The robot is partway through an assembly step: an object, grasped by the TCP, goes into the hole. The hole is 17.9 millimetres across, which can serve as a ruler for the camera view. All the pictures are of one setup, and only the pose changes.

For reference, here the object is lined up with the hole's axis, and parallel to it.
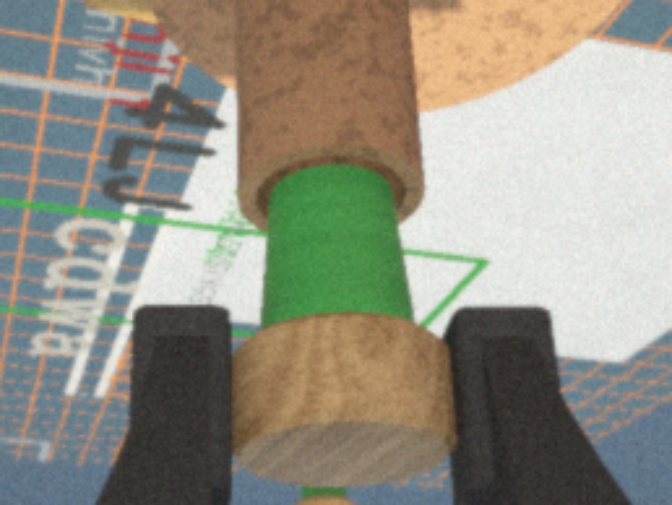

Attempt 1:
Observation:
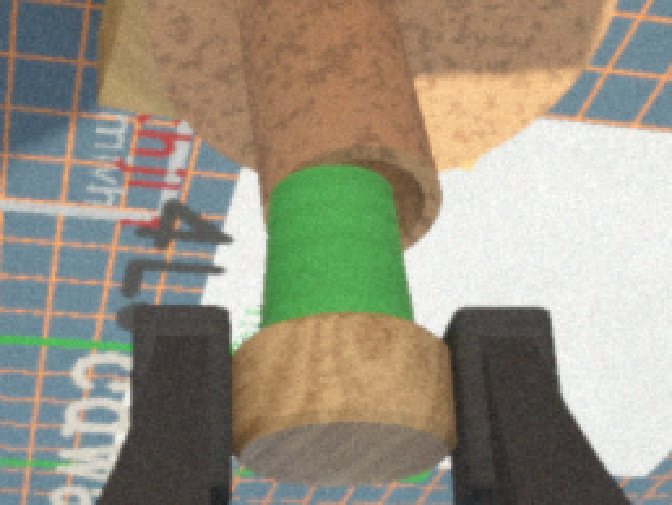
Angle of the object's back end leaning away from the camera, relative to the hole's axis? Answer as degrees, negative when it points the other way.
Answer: +11
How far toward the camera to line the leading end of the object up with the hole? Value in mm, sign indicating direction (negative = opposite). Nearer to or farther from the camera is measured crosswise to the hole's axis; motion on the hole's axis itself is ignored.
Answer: -5.3
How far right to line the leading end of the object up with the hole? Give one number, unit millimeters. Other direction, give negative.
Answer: +2.3

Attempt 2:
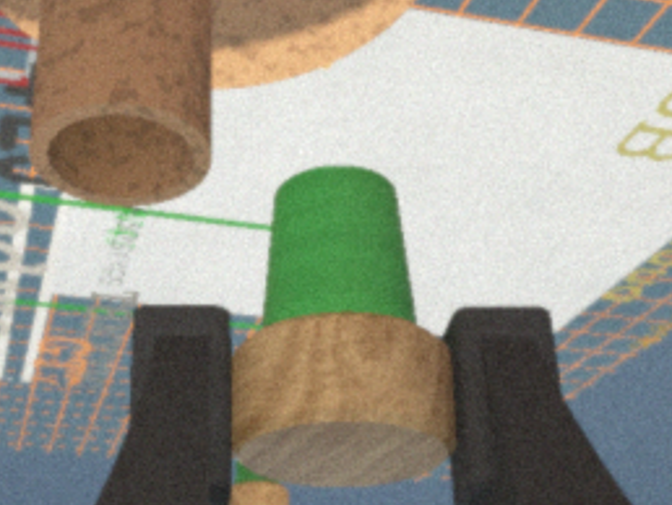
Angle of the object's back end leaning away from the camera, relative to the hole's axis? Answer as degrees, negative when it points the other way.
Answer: 0
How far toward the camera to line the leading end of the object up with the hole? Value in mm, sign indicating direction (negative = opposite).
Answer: -0.2
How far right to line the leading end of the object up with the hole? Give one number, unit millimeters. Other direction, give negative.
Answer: -25.9

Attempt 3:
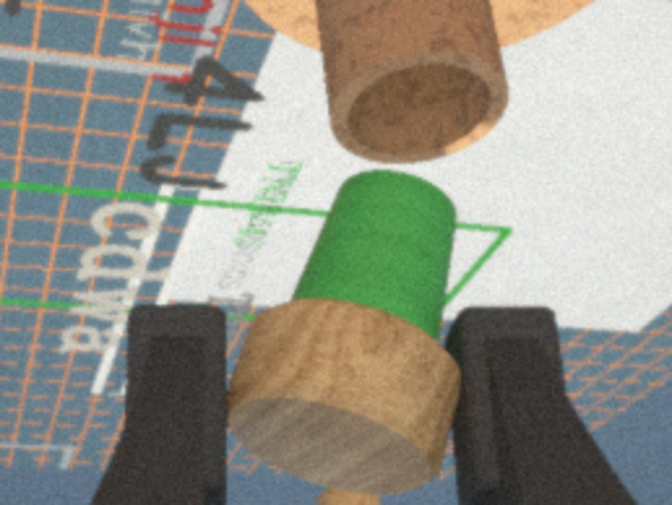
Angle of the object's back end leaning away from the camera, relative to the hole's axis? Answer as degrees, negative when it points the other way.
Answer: -6
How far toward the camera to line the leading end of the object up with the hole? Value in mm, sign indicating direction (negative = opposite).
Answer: -1.2
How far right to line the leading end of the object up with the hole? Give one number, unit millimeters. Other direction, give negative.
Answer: +4.5

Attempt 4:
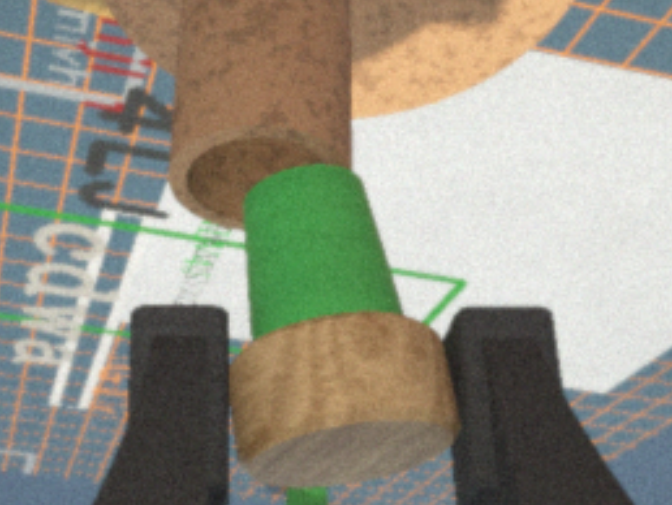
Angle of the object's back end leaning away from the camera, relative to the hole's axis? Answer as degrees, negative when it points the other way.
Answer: +3
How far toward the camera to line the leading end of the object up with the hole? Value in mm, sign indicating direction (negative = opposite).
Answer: -0.3
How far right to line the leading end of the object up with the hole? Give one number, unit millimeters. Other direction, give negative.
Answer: -5.3

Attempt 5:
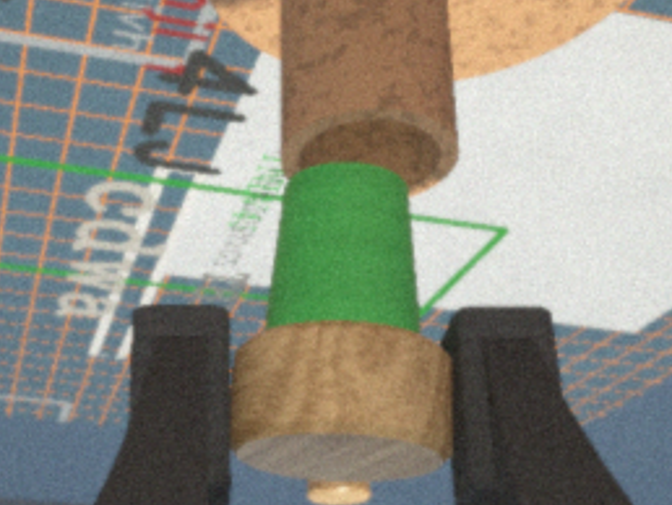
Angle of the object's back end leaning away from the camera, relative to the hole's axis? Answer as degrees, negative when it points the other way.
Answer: +3
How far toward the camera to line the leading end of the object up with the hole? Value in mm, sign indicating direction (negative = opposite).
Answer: -6.4
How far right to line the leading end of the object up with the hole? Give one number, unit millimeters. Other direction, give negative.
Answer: +2.9

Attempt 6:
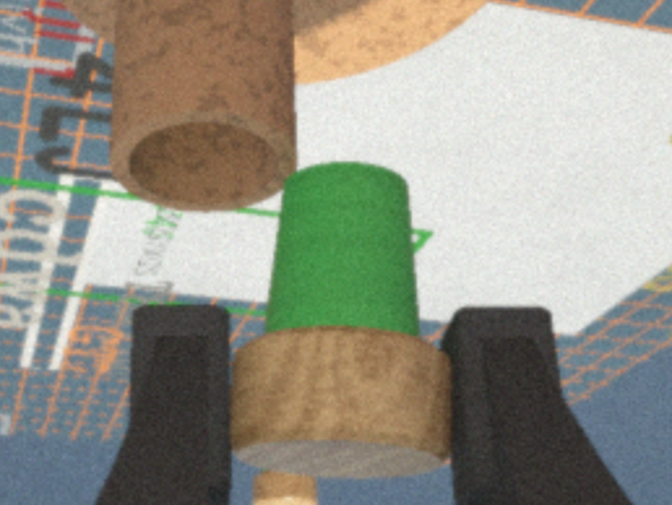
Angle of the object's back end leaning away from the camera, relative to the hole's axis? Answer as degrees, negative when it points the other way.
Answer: +6
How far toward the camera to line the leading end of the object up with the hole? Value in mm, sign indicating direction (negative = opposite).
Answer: +1.2
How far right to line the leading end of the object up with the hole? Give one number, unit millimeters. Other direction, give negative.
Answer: -16.6

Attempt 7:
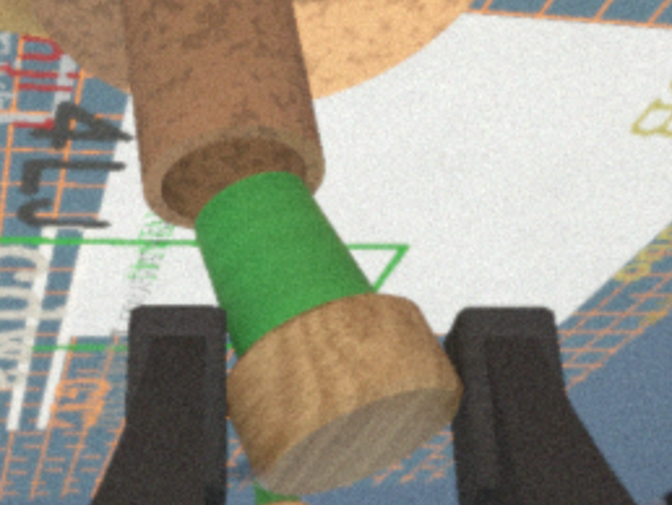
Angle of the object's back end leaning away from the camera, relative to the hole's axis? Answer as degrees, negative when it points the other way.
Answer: -1
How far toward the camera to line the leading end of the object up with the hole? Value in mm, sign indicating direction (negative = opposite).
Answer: +1.2
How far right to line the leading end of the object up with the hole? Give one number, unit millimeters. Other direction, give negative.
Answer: -1.4
